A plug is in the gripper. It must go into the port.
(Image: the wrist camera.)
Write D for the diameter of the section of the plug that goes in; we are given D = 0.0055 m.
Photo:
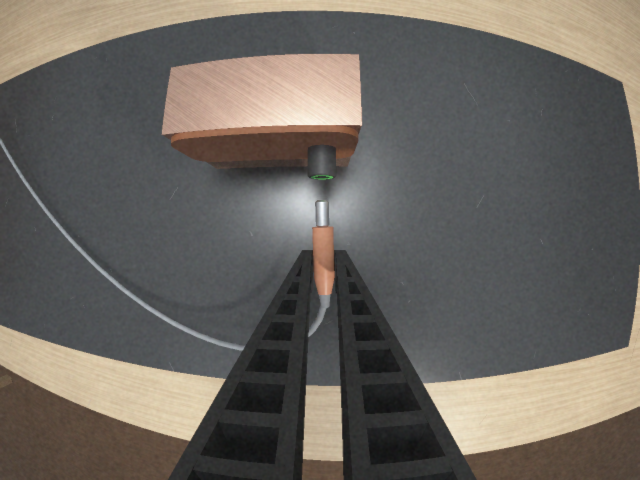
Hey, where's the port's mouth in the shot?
(321, 177)

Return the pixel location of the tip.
(321, 200)

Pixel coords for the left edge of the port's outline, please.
(314, 177)

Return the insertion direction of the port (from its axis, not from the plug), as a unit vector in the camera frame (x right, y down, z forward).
[0.00, -1.00, -0.01]

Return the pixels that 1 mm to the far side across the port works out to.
0.5

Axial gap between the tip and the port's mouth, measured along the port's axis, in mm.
9 mm

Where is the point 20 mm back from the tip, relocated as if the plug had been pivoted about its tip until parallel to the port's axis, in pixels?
(321, 249)

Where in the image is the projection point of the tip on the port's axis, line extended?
(321, 199)

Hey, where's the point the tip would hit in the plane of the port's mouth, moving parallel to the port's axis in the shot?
(321, 177)

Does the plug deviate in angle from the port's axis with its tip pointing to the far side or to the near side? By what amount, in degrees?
6.6° to the near side

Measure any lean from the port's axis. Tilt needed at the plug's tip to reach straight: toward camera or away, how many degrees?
Away, 6.6°

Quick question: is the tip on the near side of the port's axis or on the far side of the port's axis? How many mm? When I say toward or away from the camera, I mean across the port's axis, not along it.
1 mm to the far side

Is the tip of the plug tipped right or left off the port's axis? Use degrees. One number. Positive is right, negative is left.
-1.9

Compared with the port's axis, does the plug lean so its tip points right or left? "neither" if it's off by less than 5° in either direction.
neither

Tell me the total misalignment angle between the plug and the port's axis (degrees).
6.9
